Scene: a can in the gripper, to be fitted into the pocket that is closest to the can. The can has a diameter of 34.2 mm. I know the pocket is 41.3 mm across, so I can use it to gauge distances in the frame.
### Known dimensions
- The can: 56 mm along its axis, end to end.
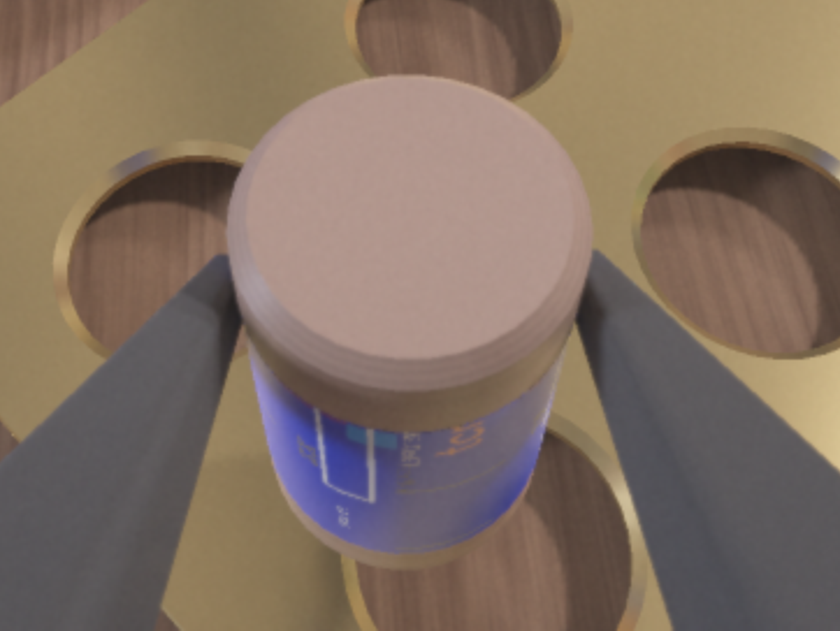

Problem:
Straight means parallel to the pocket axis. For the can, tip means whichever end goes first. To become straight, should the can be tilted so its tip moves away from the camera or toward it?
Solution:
It should be tilted so its tip moves away from the camera.

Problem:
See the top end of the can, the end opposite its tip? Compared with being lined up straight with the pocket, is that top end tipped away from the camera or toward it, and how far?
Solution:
Away from the camera, 2 degrees.

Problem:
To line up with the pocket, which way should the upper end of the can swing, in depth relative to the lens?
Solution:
Toward the lens

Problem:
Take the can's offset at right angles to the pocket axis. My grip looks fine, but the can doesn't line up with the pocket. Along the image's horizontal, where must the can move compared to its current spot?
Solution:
To the right of it.

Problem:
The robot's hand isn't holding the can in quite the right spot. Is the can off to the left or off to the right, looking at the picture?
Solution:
It's off to the left.

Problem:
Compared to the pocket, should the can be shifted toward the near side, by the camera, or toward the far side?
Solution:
Toward the near side, 4.2 mm.
